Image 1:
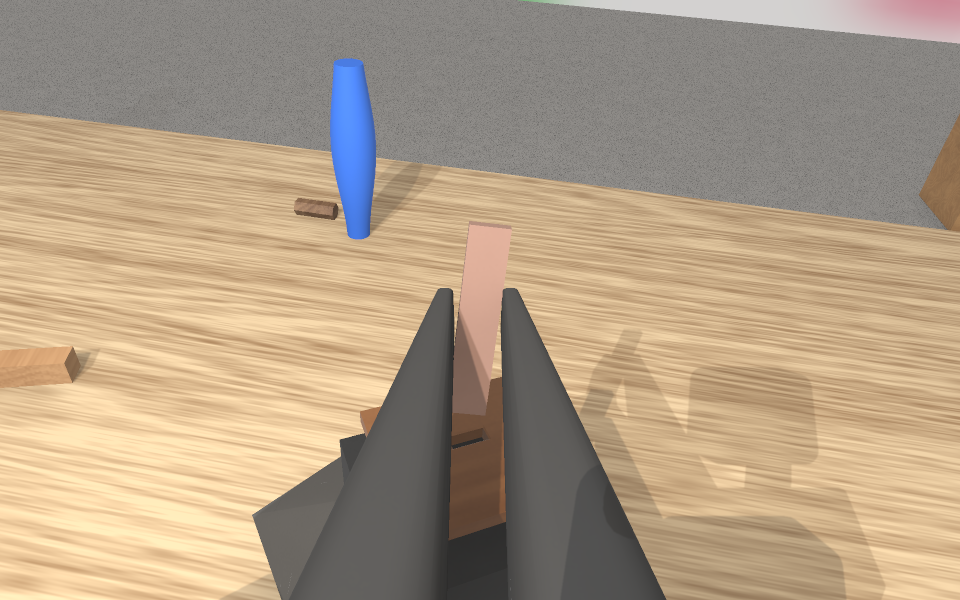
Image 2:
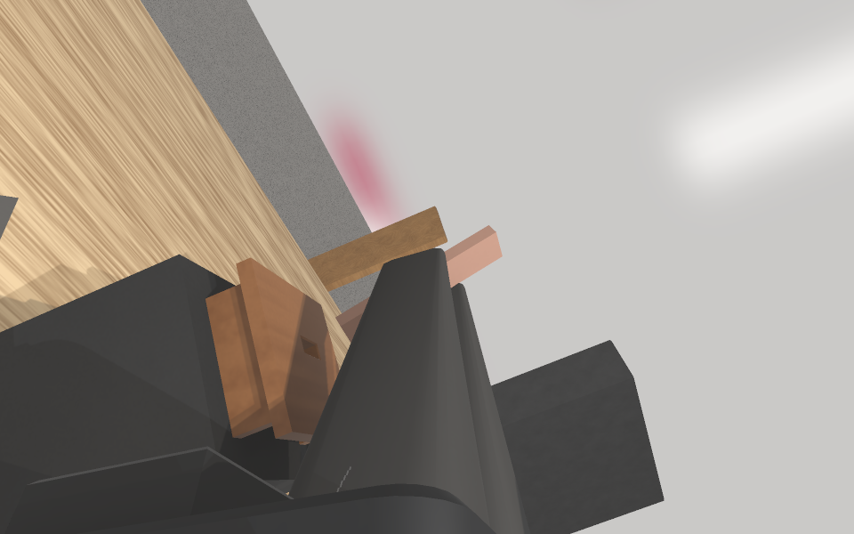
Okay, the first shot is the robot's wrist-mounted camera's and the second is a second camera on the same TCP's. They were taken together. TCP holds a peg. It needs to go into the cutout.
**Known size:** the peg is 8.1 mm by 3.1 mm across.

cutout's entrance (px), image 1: (468, 437)
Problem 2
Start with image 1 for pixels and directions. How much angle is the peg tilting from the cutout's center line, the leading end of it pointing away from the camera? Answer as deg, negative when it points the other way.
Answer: -16
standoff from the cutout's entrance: 8.7 mm
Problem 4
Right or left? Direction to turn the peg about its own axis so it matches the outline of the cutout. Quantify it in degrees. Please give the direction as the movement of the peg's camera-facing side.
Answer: 22° right
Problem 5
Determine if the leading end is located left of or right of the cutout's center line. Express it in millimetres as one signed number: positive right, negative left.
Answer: -0.9
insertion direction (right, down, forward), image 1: [-0.06, 0.80, 0.59]
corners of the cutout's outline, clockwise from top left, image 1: (447, 436), (482, 426), (489, 438), (453, 448)
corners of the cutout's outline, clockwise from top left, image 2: (300, 336), (316, 344), (320, 358), (304, 351)
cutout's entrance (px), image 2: (310, 348)
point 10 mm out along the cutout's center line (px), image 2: (351, 331)
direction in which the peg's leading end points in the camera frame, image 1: [-0.12, 0.93, 0.34]
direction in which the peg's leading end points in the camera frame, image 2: [-0.85, 0.51, -0.15]
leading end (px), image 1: (466, 410)
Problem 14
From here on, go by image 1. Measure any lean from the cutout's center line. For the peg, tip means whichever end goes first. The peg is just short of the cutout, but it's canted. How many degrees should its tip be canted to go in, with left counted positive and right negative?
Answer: -3°
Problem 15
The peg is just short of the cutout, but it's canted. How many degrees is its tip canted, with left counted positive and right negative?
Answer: +3°
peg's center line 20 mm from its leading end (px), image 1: (477, 322)
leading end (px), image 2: (344, 332)
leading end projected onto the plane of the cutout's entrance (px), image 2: (309, 347)
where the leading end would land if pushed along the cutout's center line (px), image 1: (464, 438)
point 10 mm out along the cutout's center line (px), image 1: (470, 404)
